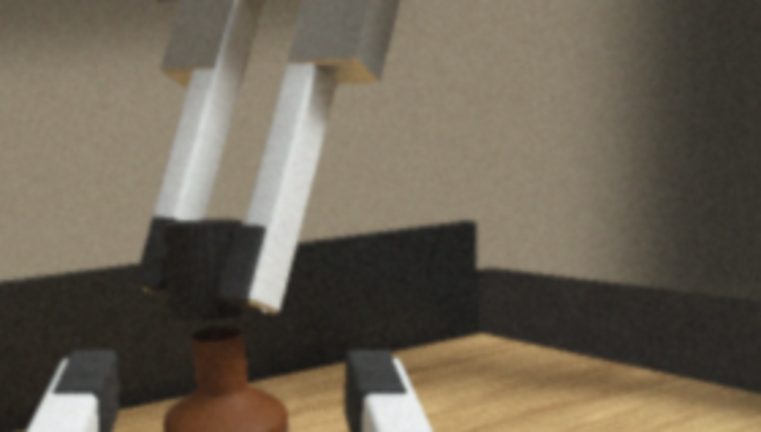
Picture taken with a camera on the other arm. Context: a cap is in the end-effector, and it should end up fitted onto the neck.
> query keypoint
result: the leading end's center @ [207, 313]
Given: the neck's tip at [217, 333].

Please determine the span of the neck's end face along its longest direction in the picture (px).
51
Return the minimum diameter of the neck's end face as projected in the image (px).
16
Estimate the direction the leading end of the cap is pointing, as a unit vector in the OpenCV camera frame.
[0.04, 0.98, 0.18]
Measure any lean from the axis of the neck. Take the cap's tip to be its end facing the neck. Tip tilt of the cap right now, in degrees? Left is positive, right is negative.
+3°
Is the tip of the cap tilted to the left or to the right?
The tip is tilted to the left.
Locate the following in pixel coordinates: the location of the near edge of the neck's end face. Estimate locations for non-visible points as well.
[218, 341]
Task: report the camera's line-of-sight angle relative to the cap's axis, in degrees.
80
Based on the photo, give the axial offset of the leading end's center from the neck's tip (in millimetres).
5.2
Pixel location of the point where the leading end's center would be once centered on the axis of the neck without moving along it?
[215, 313]
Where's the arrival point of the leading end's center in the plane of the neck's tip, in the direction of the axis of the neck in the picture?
[209, 333]
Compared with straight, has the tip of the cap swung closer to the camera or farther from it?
closer
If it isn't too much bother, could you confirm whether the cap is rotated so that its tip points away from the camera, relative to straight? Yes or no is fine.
No
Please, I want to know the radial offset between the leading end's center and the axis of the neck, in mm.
2.3
